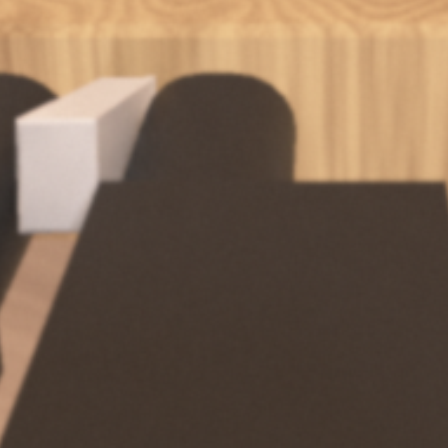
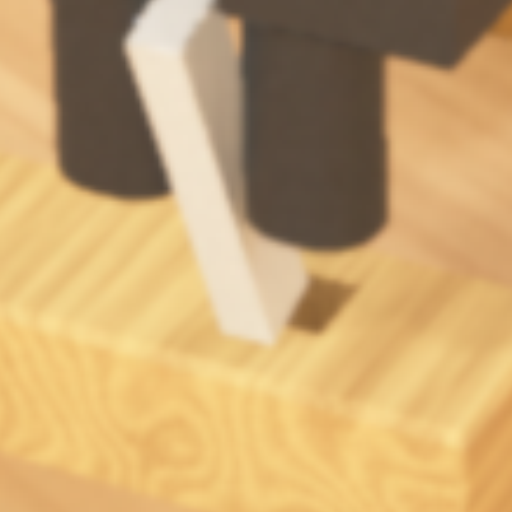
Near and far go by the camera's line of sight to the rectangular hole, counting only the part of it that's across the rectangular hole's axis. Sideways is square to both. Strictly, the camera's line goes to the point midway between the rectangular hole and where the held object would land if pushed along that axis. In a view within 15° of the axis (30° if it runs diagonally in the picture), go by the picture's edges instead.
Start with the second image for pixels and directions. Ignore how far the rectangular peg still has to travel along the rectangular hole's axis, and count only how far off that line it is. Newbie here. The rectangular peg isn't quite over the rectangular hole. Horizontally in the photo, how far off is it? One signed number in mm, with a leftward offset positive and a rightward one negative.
+4.4 mm
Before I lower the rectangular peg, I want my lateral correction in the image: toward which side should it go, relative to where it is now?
The right.
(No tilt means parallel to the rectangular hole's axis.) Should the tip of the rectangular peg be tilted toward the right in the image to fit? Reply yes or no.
no
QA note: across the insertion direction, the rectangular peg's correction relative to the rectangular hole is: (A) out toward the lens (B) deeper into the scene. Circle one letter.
B
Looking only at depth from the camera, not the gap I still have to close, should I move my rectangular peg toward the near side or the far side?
Toward the far side.
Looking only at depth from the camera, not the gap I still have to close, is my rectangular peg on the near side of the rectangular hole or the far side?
It's on the near side.
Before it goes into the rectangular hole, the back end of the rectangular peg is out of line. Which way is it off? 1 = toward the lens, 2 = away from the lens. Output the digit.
1
